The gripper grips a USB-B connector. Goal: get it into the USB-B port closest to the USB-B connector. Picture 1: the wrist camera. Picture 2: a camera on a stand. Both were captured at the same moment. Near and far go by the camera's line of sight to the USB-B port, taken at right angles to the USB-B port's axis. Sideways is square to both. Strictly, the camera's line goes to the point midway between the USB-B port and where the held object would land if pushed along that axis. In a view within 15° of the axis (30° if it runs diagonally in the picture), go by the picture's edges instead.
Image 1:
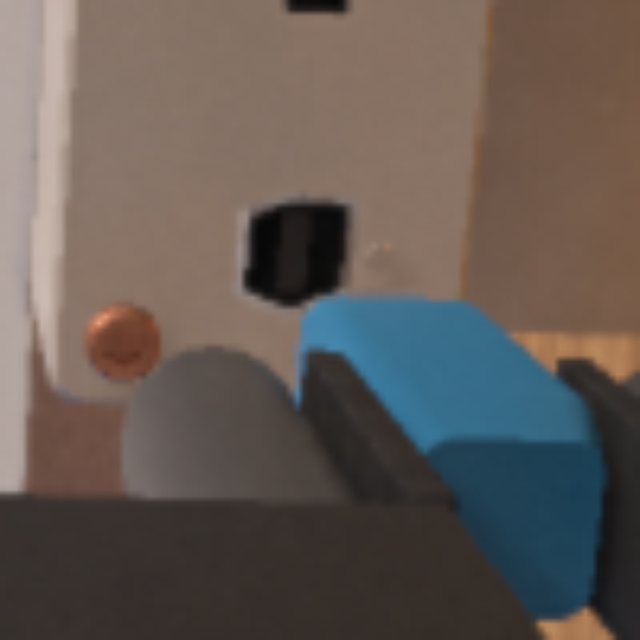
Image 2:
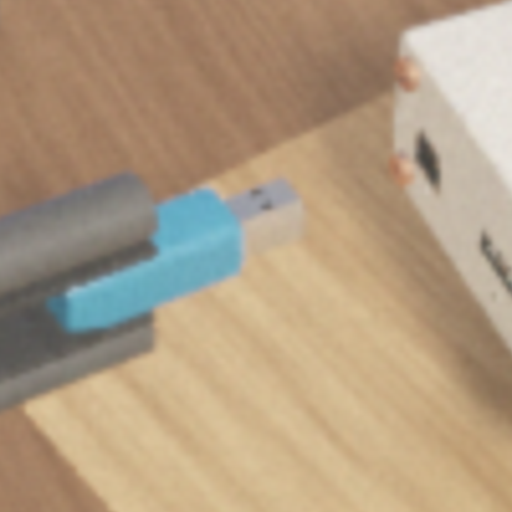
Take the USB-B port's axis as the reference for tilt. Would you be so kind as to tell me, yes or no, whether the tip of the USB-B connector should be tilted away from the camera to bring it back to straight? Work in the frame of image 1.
No
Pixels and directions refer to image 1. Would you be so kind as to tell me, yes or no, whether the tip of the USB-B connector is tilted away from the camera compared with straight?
Yes
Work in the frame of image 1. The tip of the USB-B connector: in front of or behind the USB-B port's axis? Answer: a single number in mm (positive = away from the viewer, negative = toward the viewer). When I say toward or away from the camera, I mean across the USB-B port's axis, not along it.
-0.7
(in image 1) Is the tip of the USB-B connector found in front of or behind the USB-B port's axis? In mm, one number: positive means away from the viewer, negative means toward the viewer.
-0.7
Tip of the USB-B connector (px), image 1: (354, 346)
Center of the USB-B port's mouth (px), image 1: (295, 254)
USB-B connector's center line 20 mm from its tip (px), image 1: (416, 422)
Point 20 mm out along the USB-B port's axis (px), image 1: (345, 338)
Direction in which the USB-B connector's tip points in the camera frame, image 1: [-0.07, -0.21, 0.98]
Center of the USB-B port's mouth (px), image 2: (428, 160)
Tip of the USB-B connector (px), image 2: (292, 204)
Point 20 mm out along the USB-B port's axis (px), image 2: (312, 195)
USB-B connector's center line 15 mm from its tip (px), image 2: (208, 236)
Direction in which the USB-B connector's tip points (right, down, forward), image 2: [0.87, -0.31, 0.39]
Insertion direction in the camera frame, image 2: [0.92, -0.26, 0.30]
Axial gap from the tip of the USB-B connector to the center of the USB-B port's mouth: 23.7 mm
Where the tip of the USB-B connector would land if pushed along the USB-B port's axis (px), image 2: (430, 162)
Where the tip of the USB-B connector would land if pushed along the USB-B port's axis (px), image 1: (294, 245)
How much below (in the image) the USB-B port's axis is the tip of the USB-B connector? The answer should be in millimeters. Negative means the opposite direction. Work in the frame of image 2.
0.4
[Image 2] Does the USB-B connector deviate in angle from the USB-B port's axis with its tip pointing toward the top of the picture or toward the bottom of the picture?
Up
